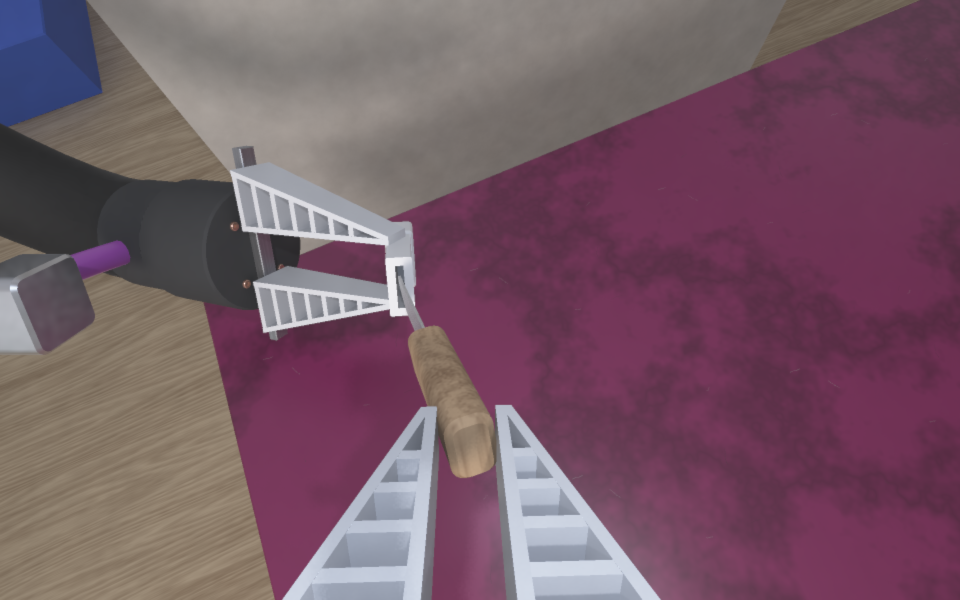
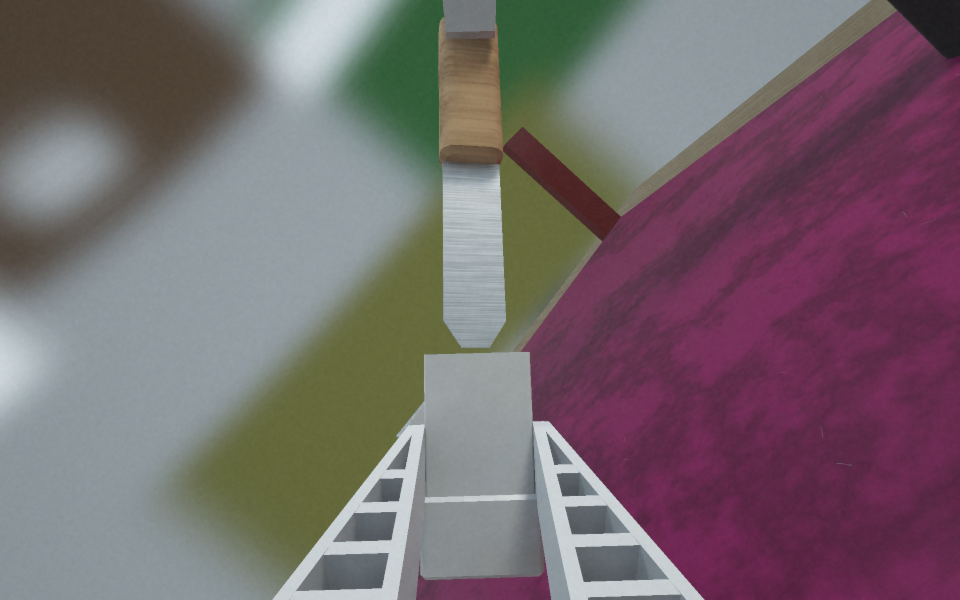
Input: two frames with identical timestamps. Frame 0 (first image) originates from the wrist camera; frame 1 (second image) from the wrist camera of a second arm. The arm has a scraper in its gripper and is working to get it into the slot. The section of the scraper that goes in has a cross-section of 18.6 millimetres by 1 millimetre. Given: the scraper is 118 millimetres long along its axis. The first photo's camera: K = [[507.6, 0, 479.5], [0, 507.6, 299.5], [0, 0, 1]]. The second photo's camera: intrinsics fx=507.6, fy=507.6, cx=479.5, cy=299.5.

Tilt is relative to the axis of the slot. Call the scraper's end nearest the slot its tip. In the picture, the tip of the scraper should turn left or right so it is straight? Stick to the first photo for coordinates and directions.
right
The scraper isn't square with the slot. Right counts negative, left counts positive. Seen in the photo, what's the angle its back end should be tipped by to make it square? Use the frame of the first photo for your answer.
9.2°
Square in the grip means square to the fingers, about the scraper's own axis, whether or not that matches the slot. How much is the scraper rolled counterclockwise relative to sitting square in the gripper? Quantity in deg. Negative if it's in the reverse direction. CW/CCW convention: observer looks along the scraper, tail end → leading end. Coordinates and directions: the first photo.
+8.9
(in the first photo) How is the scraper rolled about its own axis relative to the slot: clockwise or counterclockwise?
Counterclockwise
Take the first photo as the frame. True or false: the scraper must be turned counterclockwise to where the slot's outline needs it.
False
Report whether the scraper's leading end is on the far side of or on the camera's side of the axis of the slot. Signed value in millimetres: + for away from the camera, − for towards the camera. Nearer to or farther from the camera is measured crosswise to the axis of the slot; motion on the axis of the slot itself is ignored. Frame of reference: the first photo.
0
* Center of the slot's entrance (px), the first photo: (400, 287)
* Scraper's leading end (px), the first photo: (400, 288)
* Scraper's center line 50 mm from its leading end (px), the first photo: (422, 335)
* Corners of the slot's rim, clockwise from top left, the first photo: (394, 266), (403, 265), (406, 307), (398, 308)
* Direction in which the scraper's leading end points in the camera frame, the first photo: [-0.30, -0.39, 0.87]
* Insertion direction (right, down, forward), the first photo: [-0.14, -0.40, 0.91]
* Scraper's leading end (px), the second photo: (475, 347)
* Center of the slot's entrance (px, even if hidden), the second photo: (476, 354)
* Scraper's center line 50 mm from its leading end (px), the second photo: (471, 194)
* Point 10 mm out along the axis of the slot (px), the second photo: (475, 319)
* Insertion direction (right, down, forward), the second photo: [0.03, 0.99, -0.15]
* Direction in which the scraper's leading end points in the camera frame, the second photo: [0.03, 0.95, -0.31]
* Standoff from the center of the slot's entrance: 2 mm
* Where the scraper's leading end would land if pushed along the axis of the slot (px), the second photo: (475, 354)
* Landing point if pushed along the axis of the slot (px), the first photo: (400, 286)
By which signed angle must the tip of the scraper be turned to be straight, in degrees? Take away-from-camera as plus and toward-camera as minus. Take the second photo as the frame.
+9.2°
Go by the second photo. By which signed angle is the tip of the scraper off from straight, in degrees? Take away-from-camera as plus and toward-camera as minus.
-9.2°
